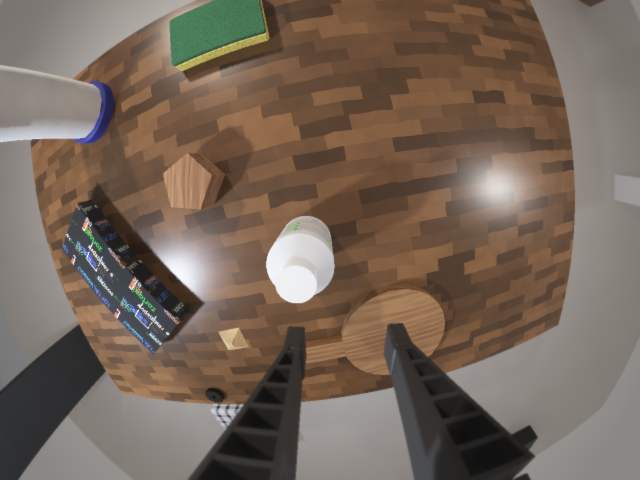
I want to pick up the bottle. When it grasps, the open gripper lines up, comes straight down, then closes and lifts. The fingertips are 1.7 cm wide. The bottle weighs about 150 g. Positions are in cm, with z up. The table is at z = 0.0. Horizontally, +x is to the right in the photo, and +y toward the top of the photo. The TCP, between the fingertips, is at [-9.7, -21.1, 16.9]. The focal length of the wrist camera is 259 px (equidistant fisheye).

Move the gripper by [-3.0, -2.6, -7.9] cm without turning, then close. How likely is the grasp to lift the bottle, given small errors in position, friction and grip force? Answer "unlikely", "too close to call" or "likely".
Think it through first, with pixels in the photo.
Open fingertips: [275, 306] and [324, 306]
Their height above the table: 9.0 cm
Way in: clear.
Between the pads: nothing. They close 0.4 cm to the side of it.
Answer: unlikely

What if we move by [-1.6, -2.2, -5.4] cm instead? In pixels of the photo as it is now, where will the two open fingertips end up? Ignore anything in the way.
[288, 319] and [343, 319]

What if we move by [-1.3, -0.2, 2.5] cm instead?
[270, 380] and [364, 380]

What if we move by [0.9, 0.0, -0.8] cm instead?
[323, 332] and [397, 329]

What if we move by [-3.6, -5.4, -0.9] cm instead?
[252, 394] and [313, 397]

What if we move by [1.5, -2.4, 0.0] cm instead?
[334, 376] and [405, 371]

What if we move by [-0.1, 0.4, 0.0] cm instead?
[303, 335] and [384, 332]

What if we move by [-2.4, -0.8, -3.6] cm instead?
[271, 316] and [333, 316]
